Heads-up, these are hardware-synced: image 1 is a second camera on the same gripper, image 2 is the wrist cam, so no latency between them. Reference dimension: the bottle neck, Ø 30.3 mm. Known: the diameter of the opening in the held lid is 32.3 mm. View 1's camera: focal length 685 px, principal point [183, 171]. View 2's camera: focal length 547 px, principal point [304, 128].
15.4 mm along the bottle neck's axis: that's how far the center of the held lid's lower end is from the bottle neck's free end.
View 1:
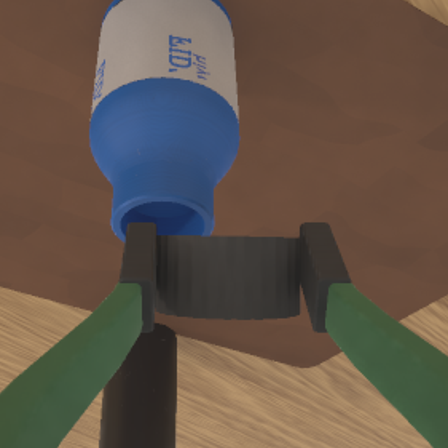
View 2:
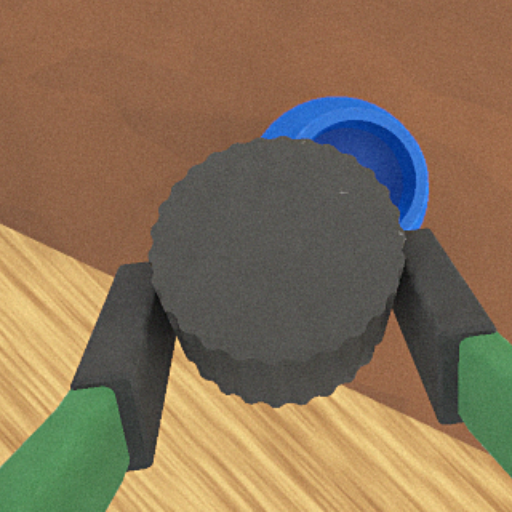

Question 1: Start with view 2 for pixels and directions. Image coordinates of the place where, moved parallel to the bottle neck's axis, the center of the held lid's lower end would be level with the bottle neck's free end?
[280, 279]
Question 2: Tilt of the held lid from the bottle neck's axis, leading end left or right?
right
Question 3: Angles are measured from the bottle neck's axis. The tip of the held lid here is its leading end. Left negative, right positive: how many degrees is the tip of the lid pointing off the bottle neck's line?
3°
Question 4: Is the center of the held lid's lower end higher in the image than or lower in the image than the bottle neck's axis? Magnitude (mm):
lower, 19.7 mm
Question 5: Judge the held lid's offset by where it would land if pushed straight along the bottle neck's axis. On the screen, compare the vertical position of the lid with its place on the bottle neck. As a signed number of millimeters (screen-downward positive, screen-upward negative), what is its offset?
+19.7 mm
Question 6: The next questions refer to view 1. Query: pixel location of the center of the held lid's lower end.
[228, 236]
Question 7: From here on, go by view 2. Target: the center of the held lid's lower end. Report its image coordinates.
[281, 290]
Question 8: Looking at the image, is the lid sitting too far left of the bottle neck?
Yes
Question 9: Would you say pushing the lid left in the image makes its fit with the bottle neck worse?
Yes
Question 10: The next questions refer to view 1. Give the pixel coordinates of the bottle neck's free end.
[162, 226]
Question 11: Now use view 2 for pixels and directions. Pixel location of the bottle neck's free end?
[356, 179]
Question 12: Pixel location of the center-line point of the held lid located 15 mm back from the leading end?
[278, 246]
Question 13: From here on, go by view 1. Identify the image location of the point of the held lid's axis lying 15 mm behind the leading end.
[227, 295]
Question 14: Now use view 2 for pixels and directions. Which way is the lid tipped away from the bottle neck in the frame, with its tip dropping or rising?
dropping
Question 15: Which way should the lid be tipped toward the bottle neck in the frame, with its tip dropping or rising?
rising
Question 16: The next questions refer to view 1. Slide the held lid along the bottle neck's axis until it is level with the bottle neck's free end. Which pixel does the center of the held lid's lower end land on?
[225, 189]
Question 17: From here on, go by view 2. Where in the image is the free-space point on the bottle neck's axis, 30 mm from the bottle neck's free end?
[386, 168]
